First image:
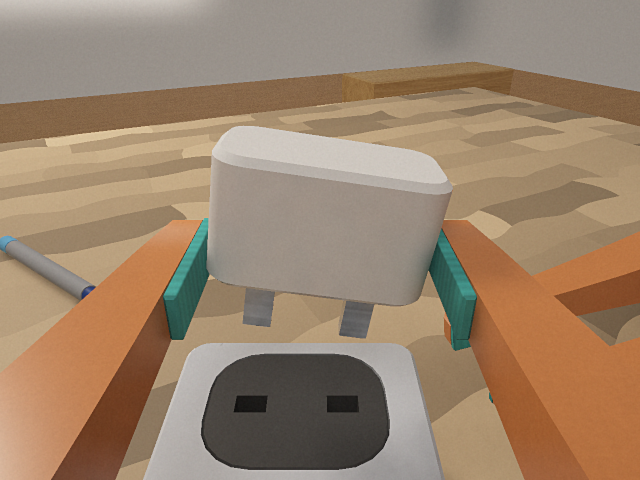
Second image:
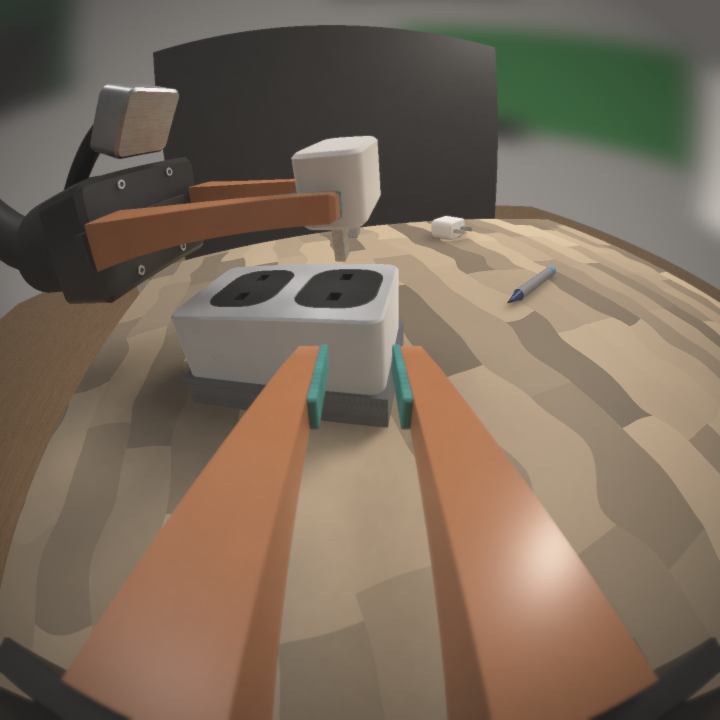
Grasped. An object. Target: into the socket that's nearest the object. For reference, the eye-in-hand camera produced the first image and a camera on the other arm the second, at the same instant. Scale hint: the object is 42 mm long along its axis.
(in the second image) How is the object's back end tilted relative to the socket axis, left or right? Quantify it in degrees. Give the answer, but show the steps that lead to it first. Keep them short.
Leading end at [348, 246]
30 mm back along its center line: [341, 174]
If it were straight, that would be at [343, 172]
The difference has a component of 2.0 px left
At about 2.71 px/mm, that's 2.0 / 2.71 = 0.7 mm
Its back end leans asin(0.7 / 30) = 1° that way, so its leading end points right
Answer: Left, 1 deg

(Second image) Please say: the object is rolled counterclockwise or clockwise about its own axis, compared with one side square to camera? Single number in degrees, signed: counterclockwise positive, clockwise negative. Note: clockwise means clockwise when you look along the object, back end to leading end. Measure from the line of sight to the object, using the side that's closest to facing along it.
-15

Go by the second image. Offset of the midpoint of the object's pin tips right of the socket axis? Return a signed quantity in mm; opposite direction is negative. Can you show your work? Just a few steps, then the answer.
Leading end at [348, 246], socket at [340, 286]
Gap along the axis ≈ 18.7 mm
Pushed straight in, it lands at [352, 288]
Its miss has a component of 11.4 px right
Scale that way ≈ 2.32 px/mm
Offset = 11.4 / 2.32 = 4.9 mm
Answer: 4.9

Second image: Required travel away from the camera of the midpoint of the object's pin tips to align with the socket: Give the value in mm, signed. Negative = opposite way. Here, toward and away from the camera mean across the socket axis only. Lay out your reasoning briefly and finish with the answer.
The second image: leading end at [348, 246], socket at [340, 286]
The first image: leading end at [304, 327], socket at [296, 403]
Let g be the gap along the axis, d the offset away from the second image's camera, and s the offset to the right in the second image
s ≈ 4.9 mm
In the second image it looks 15.9 mm out along the axis: 0.93 g + 0.38 d - 0.01 s = 15.9
In the first image it looks 2.4 mm across the axis (right is positive): -0.98 d - 0.2 s = 2.4
Solving: g = 18.6 mm, d = -3.4 mm
Answer: 3.4

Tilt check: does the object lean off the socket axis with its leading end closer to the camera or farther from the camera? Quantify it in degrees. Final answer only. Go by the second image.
Farther, 9 deg

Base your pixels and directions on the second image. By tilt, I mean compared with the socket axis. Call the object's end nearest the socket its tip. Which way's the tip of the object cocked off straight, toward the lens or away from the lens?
Away
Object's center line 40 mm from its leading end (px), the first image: [333, 163]
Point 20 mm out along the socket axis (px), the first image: [294, 339]
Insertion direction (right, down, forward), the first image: [0.00, 0.88, 0.48]
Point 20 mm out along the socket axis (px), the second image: [336, 241]
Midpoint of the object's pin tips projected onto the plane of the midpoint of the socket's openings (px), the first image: [305, 386]

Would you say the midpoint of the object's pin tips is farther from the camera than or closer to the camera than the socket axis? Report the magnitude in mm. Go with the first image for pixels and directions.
Farther, 5.5 mm

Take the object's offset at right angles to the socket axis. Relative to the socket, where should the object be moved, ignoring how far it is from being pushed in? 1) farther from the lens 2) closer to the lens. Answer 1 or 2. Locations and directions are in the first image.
2
